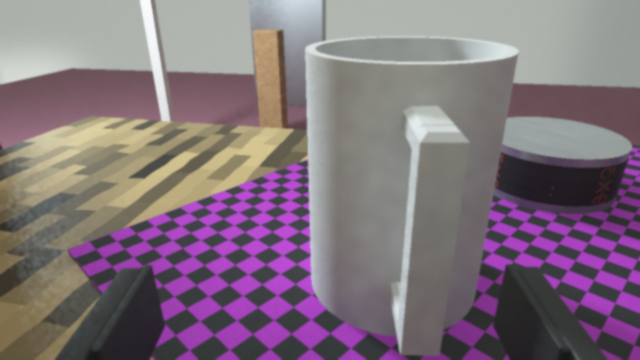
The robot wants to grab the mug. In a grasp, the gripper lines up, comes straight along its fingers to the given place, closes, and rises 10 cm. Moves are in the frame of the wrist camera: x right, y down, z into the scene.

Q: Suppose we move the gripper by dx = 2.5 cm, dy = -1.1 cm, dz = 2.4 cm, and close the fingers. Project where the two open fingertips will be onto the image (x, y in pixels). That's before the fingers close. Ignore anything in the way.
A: (261, 244) and (544, 242)

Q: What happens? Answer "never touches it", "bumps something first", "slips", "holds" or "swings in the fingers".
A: holds

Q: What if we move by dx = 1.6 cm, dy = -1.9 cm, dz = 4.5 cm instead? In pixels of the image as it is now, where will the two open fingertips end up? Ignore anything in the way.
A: (244, 214) and (489, 213)

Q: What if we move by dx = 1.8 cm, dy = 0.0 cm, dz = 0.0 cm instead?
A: (224, 296) and (564, 295)
